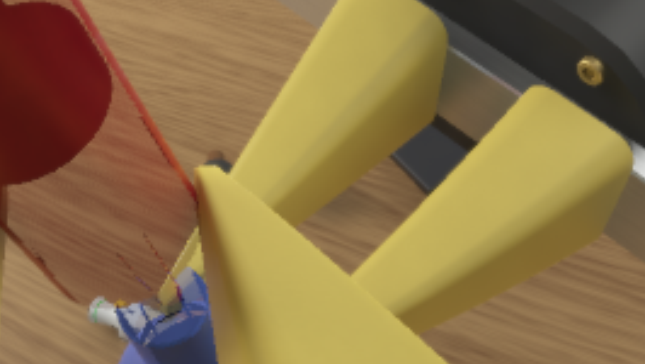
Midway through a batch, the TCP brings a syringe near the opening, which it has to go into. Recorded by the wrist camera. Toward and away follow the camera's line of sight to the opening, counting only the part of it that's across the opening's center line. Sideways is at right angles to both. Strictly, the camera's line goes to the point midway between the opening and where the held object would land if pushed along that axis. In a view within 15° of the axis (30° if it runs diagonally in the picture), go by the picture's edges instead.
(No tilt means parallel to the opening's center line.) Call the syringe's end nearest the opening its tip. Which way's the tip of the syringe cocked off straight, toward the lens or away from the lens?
Toward

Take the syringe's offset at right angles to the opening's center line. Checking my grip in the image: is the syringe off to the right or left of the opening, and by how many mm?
Right, 1.5 mm

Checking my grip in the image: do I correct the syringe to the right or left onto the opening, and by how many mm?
Left, 1.5 mm

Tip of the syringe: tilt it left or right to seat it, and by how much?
Left by 6°

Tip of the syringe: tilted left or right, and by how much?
Right by 6°

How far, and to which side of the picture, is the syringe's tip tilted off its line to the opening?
6° to the right
